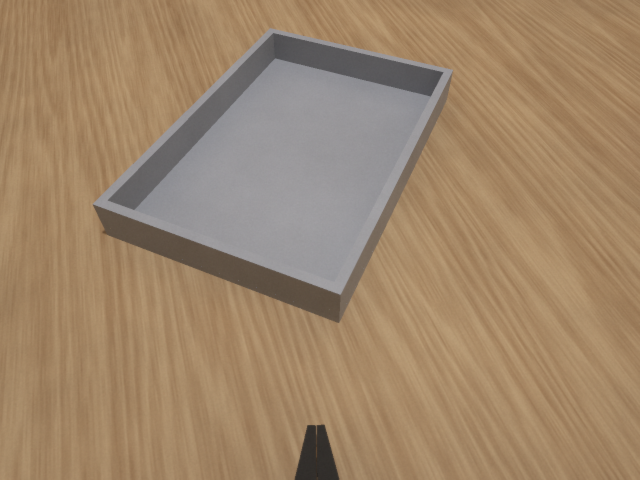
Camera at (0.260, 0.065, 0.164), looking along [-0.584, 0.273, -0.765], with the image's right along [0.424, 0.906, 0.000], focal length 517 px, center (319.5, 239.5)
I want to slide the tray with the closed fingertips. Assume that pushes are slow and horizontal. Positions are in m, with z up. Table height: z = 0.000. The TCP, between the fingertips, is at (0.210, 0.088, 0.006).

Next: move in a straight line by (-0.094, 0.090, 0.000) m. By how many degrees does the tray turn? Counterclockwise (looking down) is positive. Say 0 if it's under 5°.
0

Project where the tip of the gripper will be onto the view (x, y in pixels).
(410, 163)
